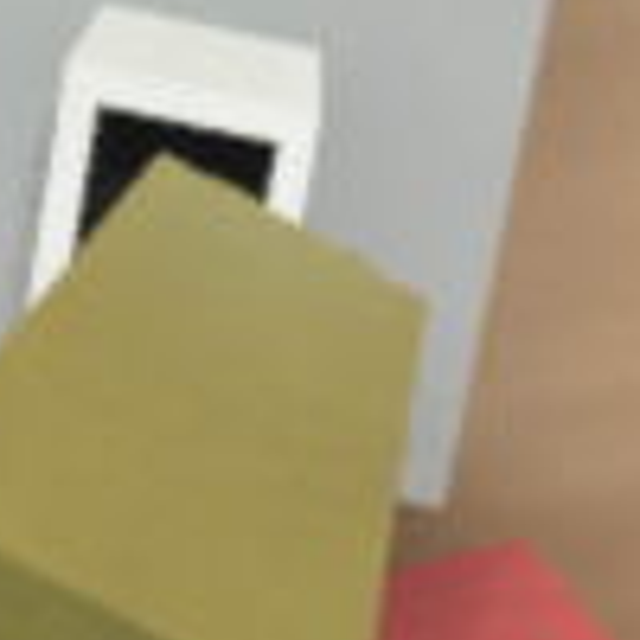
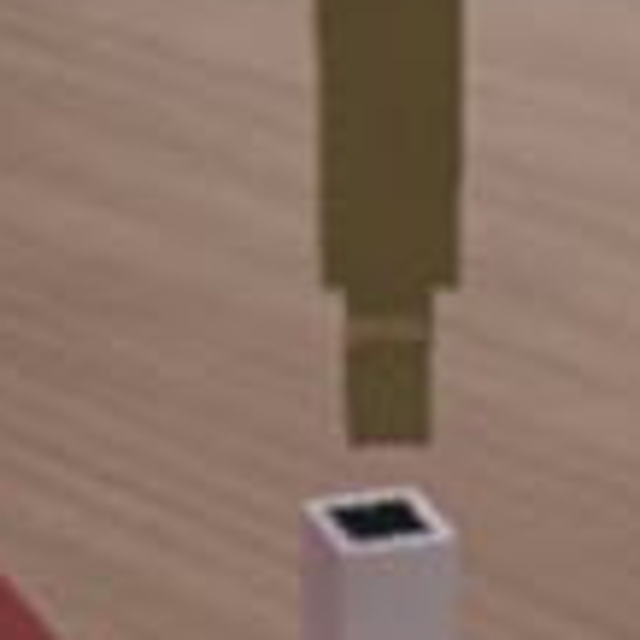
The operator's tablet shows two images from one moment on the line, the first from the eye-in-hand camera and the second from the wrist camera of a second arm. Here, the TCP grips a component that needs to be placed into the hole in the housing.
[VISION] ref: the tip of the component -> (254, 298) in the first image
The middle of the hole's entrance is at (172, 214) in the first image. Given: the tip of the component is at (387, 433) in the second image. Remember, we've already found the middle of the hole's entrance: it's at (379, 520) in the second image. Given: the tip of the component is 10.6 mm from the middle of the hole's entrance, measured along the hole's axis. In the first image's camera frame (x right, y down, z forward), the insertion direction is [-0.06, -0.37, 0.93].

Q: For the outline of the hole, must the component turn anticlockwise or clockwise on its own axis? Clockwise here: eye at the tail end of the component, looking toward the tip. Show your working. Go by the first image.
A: Across its tip, its midline runs from (174, 254) to (333, 342)
Matched to the hole, that would run from (166, 279) to (341, 317)
So it's rolled about 17° clockwise
So: Anticlockwise
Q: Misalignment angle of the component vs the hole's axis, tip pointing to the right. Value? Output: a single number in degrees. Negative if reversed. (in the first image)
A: 3
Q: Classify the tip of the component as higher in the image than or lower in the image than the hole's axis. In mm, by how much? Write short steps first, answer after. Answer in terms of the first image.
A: Tip at (254, 298), hole at (172, 214)
Gap along the axis ≈ 10.6 mm
Pushed straight in, it lands at (258, 254)
Its miss has a component of 40.8 px toward the bottom of the picture
Scale that way ≈ 23.12 px/mm
Offset = 40.8 / 23.12 = 1.8 mm
So: Lower, 1.8 mm
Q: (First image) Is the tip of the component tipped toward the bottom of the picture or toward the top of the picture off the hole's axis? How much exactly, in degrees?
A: Down, 1 degree
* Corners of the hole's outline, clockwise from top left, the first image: (99, 106), (275, 144), (243, 318), (70, 283)
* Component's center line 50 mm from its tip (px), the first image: (105, 620)
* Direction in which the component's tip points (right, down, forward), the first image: [0.00, -0.36, 0.93]
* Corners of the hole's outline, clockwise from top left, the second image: (324, 508), (403, 497), (434, 532), (353, 543)
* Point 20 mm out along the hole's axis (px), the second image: (382, 317)
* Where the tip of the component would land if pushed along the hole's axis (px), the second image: (385, 539)
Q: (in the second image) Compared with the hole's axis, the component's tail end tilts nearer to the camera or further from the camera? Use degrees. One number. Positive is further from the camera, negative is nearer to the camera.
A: 3
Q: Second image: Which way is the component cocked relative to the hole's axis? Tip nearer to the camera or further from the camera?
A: Nearer
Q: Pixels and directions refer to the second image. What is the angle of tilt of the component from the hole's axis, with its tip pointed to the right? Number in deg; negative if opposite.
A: 1
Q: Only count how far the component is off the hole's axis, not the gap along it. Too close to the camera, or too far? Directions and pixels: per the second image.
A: Too close.
